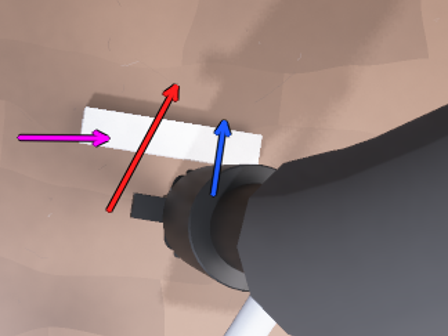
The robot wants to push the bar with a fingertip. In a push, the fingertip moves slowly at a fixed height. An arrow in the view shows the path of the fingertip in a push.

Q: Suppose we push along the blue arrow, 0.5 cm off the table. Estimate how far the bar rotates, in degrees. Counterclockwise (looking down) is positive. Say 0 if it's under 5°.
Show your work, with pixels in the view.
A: The push goes from (213, 194) to (224, 122).
In the view, it goes mostly up.
The center of mass is at (168, 139).
The push's line passes right of the center of mass.
Pushing up, right of the center of mass, turns it counterclockwise.
Answer: 30
